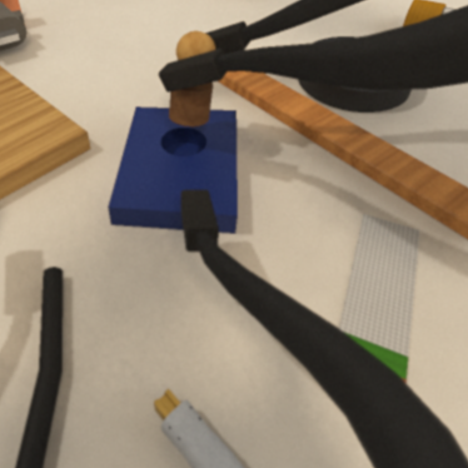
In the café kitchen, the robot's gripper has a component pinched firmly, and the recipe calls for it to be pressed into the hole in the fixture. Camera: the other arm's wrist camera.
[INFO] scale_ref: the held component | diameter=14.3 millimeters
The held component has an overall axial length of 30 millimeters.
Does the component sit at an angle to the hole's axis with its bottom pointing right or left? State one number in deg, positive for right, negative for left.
-5
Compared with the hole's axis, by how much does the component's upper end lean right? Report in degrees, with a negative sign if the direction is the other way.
5
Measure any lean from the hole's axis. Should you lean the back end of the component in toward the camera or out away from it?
toward
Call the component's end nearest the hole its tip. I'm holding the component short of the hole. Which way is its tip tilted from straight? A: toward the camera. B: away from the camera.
A
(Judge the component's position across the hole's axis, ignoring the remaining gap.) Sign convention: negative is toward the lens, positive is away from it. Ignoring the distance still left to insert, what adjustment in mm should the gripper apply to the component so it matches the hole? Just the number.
-2
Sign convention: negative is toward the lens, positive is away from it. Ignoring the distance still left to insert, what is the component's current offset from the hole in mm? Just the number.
2
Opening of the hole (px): (183, 141)
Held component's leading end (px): (188, 118)
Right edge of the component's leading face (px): (207, 119)
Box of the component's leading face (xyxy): [169, 110, 207, 126]
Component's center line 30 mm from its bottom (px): (197, 32)
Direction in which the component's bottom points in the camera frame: [-0.06, 0.85, 0.52]
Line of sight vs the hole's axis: 51°
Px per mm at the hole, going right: 2.8
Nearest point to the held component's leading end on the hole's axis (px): (183, 121)
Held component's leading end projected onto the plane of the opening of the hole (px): (188, 137)
